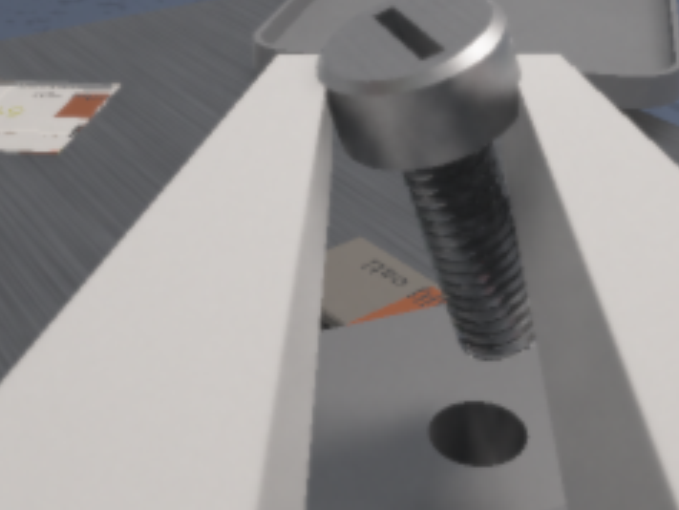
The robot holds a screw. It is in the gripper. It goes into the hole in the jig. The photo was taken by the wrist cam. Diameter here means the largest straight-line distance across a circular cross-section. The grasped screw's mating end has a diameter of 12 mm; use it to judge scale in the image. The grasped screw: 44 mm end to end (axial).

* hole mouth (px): x=477, y=432
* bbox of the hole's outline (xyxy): [428, 401, 527, 467]
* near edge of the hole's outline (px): x=476, y=466
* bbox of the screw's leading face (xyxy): [458, 297, 544, 363]
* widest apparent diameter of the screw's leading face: 89 px
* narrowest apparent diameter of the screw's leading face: 62 px
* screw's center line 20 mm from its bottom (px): x=461, y=203
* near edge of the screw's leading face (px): x=503, y=362
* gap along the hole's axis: 14.3 mm
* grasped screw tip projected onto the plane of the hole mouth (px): x=498, y=426
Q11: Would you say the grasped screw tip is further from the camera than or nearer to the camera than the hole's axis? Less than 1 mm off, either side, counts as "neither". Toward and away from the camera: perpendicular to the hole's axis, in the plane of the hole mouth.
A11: further
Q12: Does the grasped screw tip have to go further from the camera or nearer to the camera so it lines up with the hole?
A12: nearer
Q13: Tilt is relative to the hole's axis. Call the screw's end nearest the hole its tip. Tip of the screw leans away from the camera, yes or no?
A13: Yes
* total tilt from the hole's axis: 18.2°
